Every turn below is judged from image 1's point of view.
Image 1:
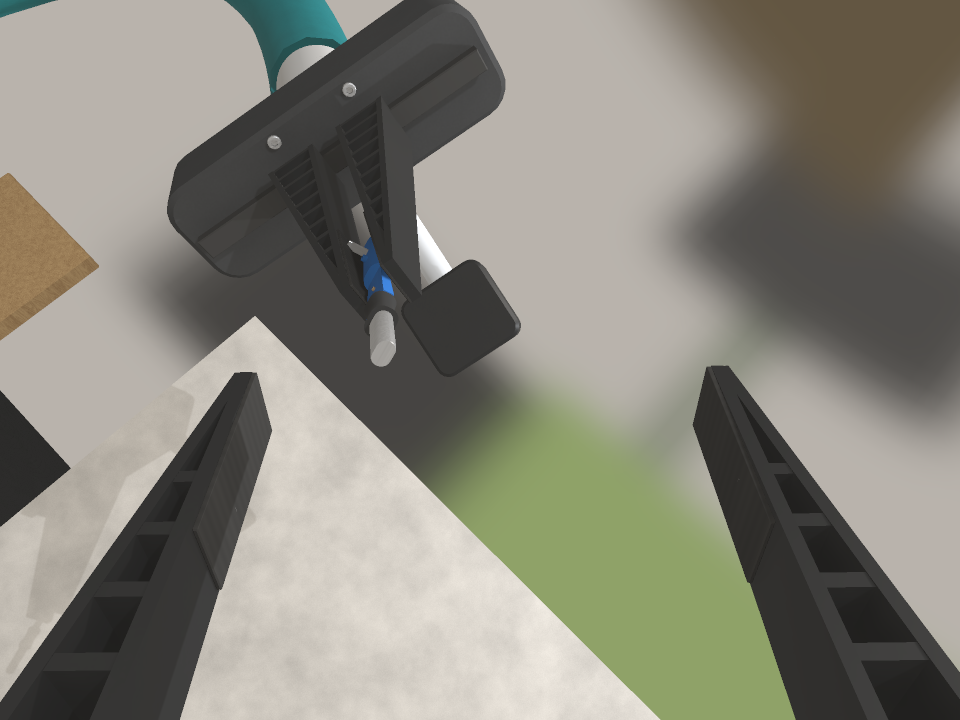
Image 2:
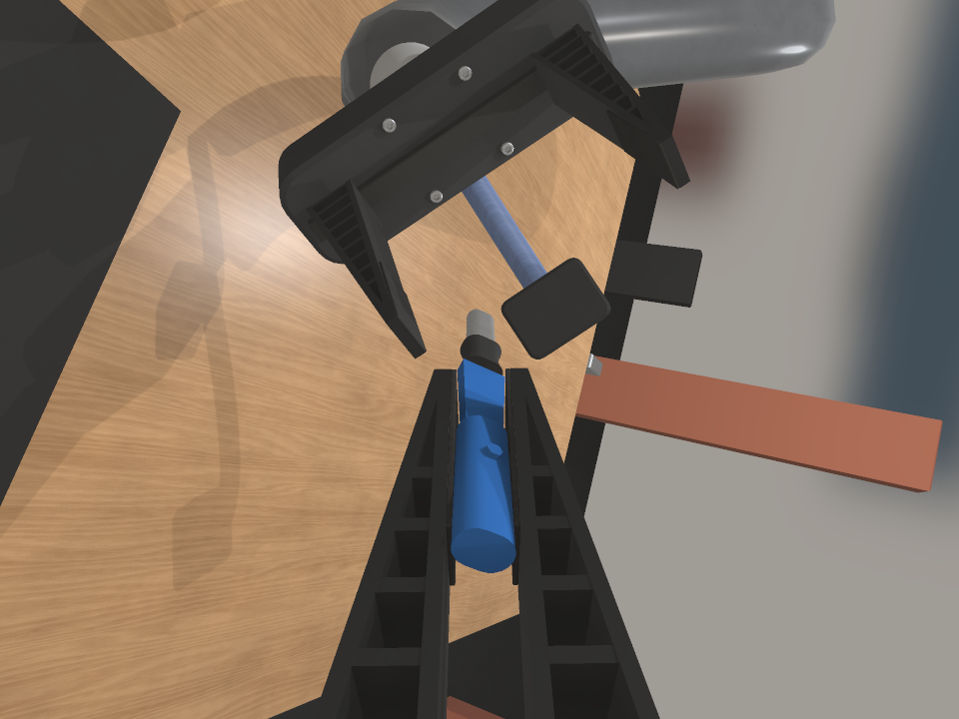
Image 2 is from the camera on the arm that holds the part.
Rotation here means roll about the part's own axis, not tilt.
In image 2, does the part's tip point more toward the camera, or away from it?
Away

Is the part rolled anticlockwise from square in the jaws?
Yes

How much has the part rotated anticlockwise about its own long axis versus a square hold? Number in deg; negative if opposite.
27
